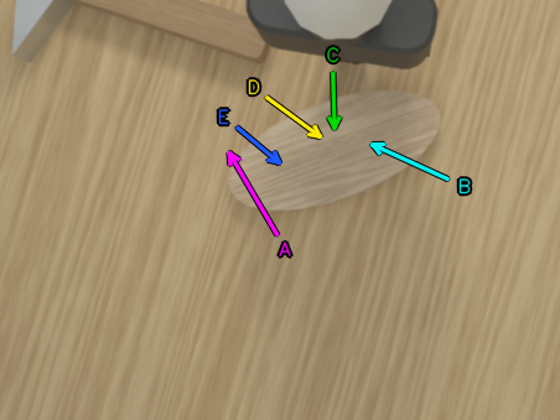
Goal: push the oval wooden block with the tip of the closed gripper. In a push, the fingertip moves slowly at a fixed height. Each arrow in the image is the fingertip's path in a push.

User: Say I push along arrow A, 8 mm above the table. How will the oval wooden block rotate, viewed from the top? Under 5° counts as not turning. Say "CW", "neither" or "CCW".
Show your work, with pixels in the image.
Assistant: The push goes from (277, 234) to (229, 153).
In the image, it goes mostly up.
The center of mass is at (335, 150).
The push's line passes left of the center of mass.
Pushing up, left of the center of mass, turns it clockwise.
Answer: CW
